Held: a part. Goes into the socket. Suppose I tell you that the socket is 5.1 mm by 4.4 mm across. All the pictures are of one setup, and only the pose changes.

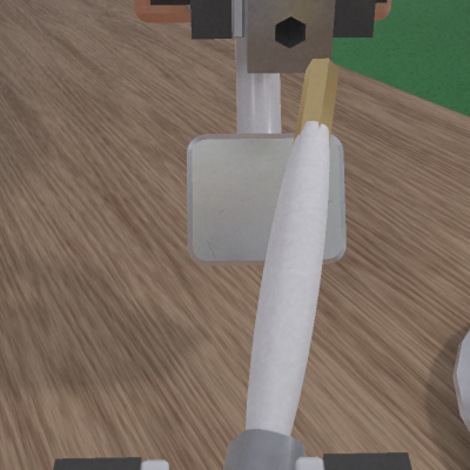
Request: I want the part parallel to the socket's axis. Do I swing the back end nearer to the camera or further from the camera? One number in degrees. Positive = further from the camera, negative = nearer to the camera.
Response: -14.1
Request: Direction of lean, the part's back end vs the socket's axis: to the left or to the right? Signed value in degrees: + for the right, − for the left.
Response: -15.8
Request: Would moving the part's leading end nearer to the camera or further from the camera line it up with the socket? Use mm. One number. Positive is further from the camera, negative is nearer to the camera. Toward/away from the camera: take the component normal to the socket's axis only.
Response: -1.7
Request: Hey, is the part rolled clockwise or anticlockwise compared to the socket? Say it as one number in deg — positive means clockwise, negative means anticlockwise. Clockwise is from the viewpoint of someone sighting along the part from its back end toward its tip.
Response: 20.4
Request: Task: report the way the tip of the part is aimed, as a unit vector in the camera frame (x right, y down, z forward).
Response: [0.18, -0.74, 0.65]
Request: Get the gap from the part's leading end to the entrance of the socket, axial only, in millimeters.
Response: 10.9

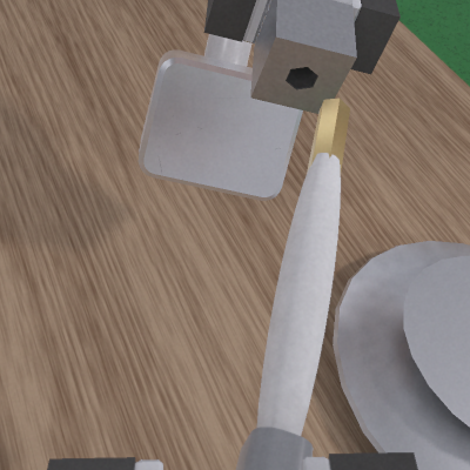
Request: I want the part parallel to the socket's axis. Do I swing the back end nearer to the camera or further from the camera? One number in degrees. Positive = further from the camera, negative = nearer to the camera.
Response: 7.1
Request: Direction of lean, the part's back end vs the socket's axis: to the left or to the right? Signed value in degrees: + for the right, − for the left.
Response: -8.0
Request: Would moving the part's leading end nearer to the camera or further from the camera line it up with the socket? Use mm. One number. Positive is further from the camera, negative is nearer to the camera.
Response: 2.6
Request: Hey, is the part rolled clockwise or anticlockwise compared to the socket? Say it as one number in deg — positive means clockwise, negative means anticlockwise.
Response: -2.4
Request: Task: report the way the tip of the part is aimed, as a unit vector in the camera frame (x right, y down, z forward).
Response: [0.21, -0.64, 0.74]
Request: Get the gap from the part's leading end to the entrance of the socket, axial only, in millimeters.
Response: 9.5

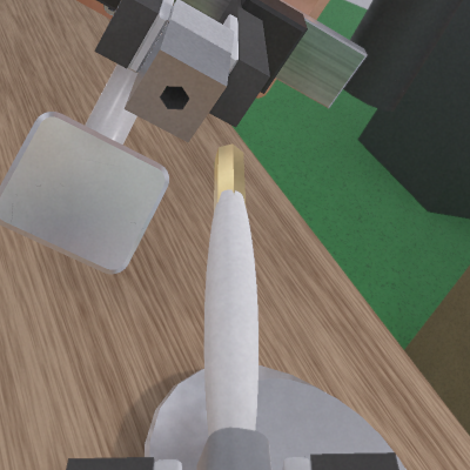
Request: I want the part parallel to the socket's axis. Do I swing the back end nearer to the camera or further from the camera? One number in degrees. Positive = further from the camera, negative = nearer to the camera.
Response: 1.1
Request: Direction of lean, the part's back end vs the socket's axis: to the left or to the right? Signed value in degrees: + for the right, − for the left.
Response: 3.8
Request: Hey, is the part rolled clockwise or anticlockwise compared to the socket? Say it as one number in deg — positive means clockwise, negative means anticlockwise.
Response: -15.9
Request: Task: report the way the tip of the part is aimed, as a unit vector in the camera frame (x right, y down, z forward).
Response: [-0.02, -0.51, 0.86]
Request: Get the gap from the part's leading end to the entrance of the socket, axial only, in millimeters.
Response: 15.8

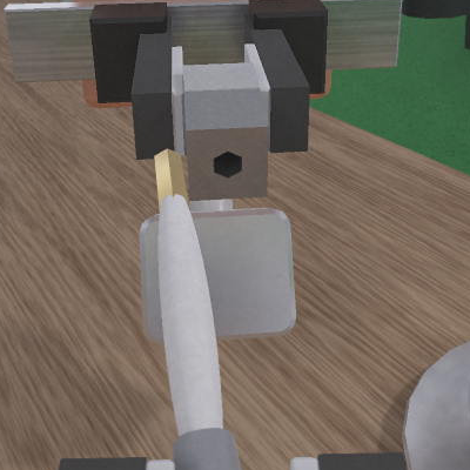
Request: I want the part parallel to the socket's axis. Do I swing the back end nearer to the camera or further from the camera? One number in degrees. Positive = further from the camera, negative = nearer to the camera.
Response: 0.1
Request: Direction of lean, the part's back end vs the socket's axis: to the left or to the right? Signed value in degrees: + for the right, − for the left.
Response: 3.9
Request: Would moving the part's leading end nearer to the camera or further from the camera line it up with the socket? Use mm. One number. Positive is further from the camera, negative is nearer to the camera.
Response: 3.5
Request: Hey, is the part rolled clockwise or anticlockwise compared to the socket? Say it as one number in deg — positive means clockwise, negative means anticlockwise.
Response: 0.0
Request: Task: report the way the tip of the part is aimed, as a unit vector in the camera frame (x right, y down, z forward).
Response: [-0.16, -0.50, 0.85]
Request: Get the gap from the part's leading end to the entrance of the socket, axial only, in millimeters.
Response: 2.7

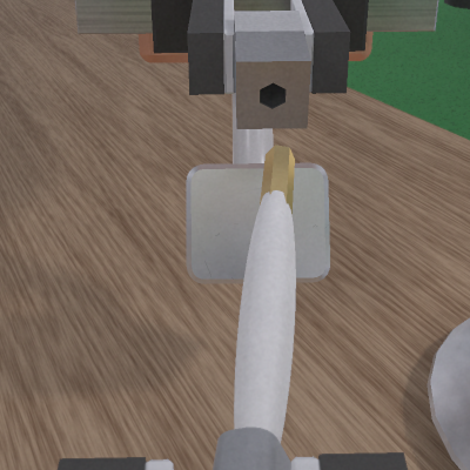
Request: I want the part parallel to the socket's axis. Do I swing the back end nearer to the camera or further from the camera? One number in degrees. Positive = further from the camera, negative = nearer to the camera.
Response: 0.9
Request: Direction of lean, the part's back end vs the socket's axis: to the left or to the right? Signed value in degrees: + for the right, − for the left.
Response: -6.4
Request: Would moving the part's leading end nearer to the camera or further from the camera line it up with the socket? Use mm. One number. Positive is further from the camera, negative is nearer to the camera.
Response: -0.1
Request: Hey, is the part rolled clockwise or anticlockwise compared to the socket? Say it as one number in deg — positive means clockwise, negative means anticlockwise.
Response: -22.0
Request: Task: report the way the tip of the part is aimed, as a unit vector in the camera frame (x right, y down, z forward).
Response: [0.09, -0.51, 0.85]
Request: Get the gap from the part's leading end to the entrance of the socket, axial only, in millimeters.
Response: 19.5

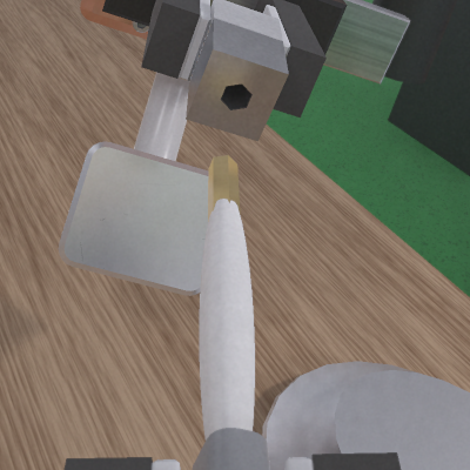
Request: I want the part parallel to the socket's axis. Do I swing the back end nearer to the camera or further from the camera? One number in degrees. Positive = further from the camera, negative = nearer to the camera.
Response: 2.0
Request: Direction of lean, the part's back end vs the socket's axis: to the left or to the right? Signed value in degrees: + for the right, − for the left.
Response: 0.8
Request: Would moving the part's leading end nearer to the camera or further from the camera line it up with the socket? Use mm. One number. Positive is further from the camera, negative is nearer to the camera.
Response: -6.5
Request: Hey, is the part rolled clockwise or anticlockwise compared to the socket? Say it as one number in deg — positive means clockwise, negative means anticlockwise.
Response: -0.2
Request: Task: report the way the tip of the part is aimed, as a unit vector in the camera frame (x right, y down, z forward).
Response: [-0.03, -0.48, 0.87]
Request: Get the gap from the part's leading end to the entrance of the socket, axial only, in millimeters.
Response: 10.8

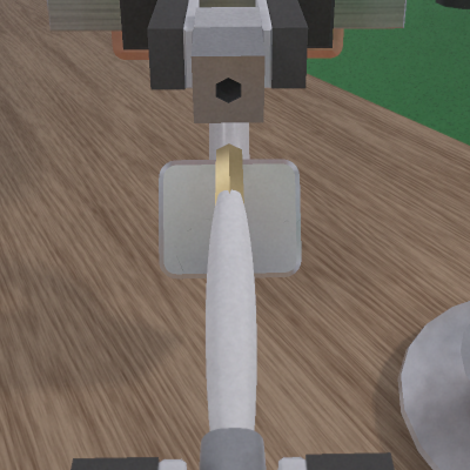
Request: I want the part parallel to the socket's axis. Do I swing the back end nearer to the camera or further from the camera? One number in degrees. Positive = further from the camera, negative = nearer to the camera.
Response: 0.0
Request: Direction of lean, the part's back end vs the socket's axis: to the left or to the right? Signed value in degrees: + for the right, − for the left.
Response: 0.0
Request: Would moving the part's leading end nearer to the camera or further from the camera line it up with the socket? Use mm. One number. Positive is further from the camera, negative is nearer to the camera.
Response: 0.0
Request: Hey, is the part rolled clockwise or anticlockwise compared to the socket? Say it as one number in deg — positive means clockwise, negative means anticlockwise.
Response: 0.0
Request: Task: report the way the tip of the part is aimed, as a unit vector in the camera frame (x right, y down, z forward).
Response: [-0.02, -0.51, 0.86]
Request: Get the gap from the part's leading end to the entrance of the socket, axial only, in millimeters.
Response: 21.5
